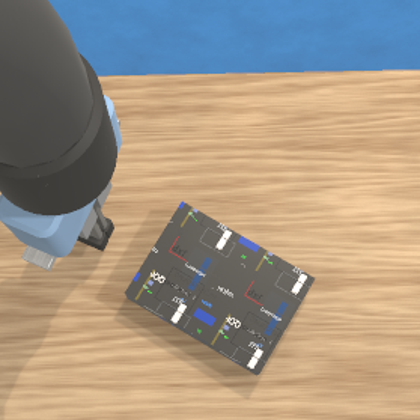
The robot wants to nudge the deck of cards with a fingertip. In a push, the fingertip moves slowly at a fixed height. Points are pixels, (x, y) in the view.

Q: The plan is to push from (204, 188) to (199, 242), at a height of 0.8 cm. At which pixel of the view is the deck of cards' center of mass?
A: (219, 288)

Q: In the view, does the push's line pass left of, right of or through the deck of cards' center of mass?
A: Left of it

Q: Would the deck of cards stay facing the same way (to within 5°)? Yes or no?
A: No
